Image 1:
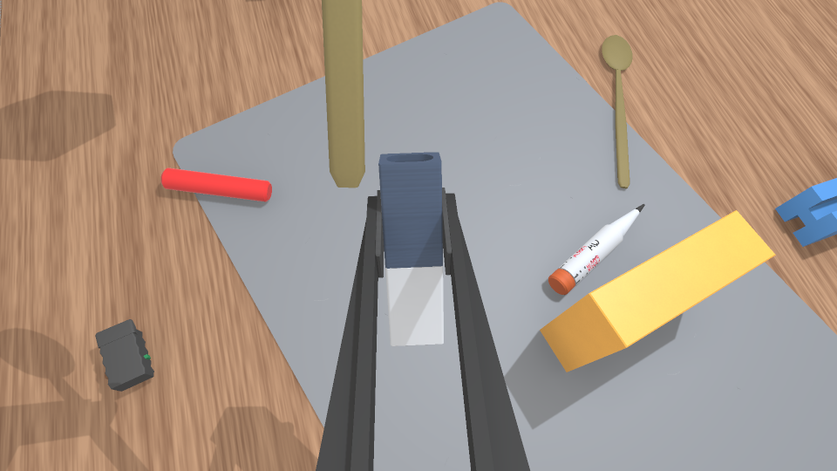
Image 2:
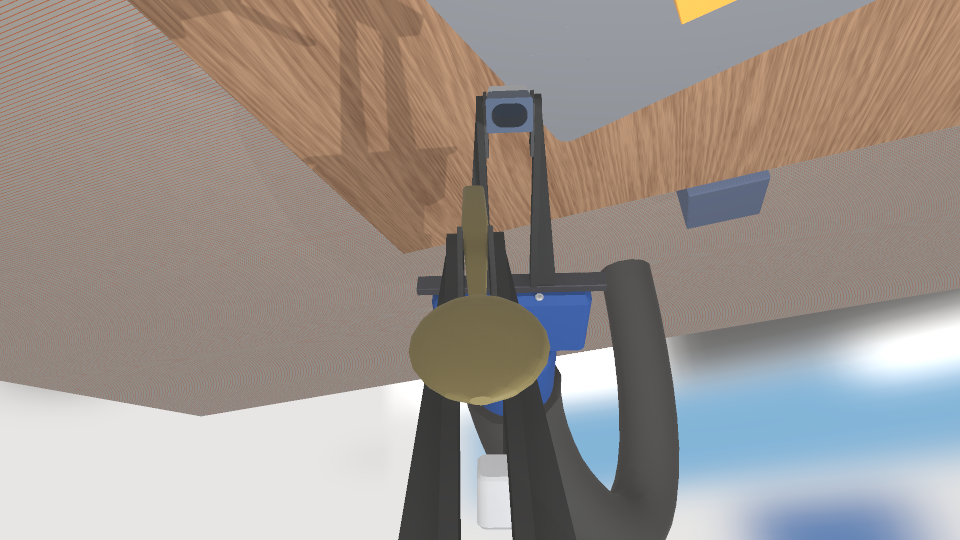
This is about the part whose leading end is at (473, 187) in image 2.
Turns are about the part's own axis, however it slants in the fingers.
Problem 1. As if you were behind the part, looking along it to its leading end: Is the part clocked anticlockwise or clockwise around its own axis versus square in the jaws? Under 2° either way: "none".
none
